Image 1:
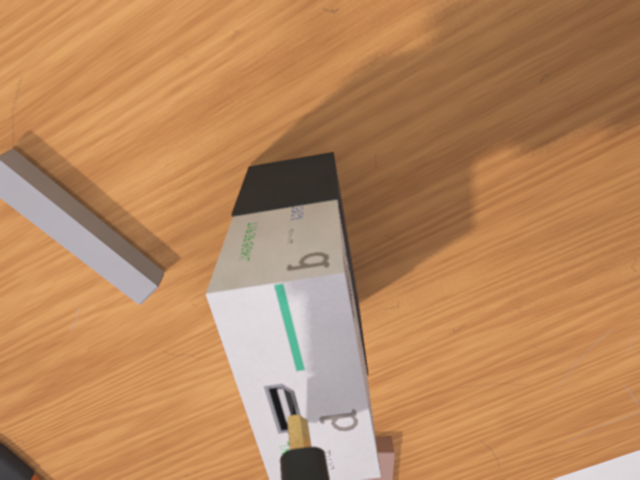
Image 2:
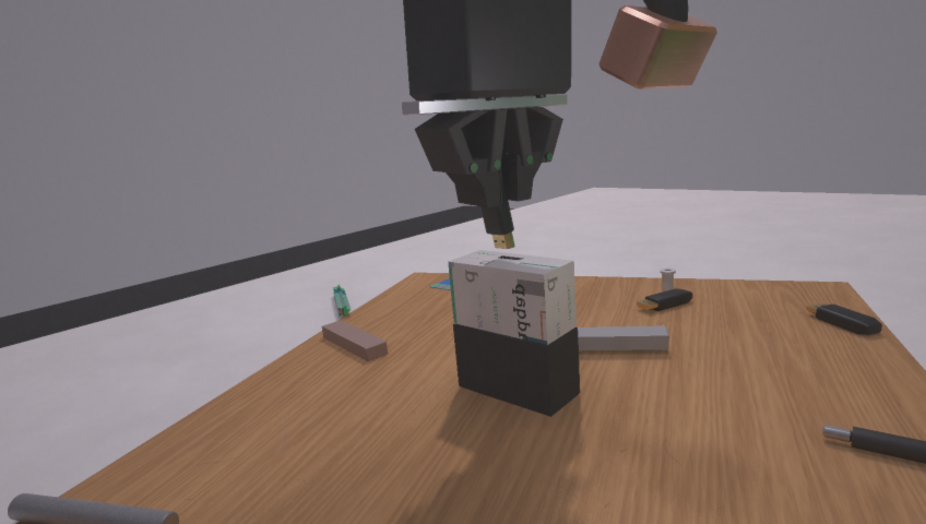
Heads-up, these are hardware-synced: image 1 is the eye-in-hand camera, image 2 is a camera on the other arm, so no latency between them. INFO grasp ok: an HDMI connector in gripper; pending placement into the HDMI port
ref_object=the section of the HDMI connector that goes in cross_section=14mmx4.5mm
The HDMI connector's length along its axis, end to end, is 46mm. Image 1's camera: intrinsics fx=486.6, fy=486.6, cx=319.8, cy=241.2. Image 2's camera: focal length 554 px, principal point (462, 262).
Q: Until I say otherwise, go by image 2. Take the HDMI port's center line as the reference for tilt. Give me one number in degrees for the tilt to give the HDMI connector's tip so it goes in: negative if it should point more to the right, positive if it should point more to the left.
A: +8°
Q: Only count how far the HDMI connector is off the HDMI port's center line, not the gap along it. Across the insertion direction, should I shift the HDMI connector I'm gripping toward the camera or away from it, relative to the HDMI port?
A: I should shift it away from the camera.
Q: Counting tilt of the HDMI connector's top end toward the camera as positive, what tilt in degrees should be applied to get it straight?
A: -3°
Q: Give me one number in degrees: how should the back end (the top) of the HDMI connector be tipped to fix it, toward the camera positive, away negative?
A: -3°
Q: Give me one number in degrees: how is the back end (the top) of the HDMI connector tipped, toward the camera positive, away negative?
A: +3°
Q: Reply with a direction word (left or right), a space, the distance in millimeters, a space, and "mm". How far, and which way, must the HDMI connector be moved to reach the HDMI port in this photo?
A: right 3 mm
